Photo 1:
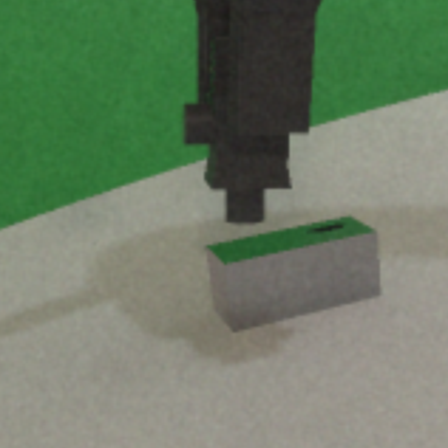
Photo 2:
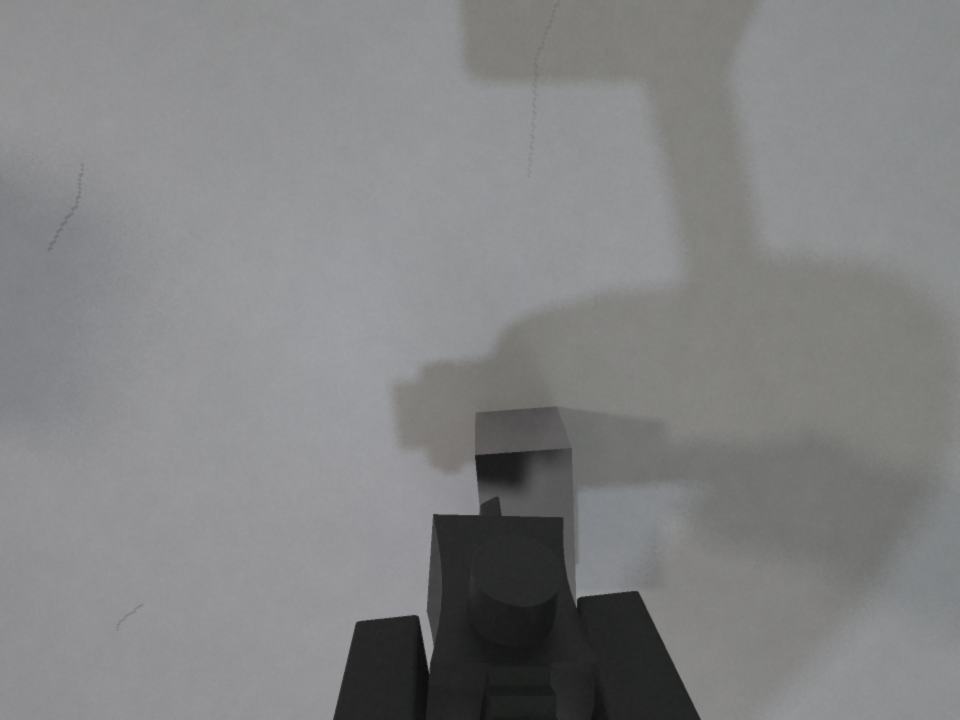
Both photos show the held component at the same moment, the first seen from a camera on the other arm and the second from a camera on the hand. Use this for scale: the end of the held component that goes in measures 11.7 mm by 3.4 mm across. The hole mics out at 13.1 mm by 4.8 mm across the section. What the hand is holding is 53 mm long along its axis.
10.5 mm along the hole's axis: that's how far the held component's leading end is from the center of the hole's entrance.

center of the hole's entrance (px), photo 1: (327, 228)
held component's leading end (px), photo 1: (245, 222)
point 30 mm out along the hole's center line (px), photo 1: (320, 135)
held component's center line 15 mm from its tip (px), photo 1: (246, 170)
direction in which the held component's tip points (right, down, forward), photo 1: [-0.05, 0.94, 0.35]
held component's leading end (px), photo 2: (487, 519)
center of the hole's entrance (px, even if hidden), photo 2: (540, 598)
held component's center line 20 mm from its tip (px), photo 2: (497, 608)
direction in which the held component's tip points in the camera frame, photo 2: [-0.07, -0.43, 0.90]
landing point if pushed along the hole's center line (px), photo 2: (486, 489)
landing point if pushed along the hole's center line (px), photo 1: (249, 256)
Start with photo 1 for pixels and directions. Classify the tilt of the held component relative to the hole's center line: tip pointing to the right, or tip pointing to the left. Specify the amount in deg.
6° left
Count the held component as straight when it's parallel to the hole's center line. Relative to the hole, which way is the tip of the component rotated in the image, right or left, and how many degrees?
Left, 6 degrees
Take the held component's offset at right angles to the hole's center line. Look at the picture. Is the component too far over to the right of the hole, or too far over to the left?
left
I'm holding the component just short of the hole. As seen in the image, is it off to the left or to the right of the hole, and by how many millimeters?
To the left, 23.9 mm
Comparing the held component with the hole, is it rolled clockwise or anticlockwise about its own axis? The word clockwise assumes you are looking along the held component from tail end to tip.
clockwise
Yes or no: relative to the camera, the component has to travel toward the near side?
No
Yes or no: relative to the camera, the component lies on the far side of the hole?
No
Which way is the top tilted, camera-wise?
Away from the camera.
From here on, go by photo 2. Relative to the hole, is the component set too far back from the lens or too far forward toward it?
Too far forward toward the lens, 29.2 mm.
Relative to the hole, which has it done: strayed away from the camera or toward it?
toward
